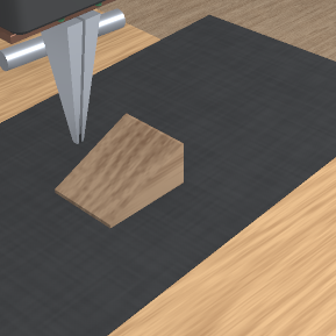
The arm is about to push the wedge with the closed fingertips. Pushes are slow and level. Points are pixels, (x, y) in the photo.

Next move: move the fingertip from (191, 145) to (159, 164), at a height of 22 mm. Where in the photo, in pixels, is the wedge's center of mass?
(129, 168)

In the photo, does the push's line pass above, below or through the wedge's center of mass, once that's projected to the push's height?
Below it

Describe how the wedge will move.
It slides, and turns clockwise by about 20° (seen from above).
